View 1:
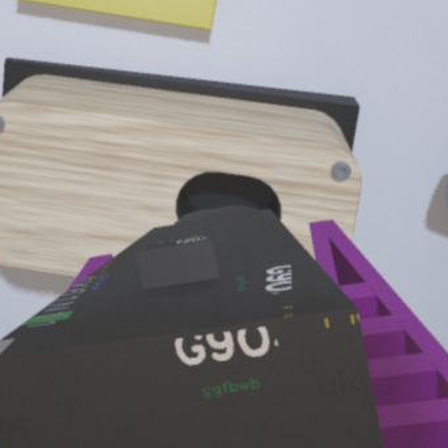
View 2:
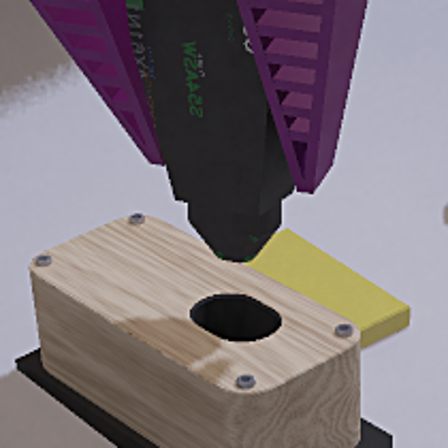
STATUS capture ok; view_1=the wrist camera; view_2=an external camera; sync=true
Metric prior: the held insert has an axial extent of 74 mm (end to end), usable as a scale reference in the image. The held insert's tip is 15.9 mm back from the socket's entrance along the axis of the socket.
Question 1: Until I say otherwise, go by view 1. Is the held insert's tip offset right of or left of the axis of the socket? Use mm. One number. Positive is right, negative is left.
-0.7

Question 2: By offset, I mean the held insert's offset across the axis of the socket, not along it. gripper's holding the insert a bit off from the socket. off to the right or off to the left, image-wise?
to the left

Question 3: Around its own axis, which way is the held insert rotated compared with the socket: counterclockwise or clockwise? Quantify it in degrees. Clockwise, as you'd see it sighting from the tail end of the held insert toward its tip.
Counterclockwise, 19°

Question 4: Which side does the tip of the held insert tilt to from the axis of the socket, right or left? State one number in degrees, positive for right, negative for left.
3

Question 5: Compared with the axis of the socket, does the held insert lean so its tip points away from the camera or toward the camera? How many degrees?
Away, 5°

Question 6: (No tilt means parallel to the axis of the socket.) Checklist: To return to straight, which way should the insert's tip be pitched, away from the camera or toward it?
The tip should be pitched 5° toward the camera.

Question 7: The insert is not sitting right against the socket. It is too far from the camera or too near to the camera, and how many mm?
Too near to the camera, by 2.0 mm.

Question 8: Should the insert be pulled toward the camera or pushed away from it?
pushed
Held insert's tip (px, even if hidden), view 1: [224, 231]
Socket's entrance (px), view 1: [228, 210]
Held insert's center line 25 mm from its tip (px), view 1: [216, 280]
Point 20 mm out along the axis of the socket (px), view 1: [227, 249]
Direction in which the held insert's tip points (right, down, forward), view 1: [0.12, -0.11, 0.99]
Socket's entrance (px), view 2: [235, 317]
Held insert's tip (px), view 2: [235, 255]
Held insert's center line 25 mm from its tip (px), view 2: [233, 156]
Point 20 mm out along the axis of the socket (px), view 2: [231, 244]
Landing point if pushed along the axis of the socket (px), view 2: [238, 312]
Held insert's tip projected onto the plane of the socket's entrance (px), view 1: [225, 202]
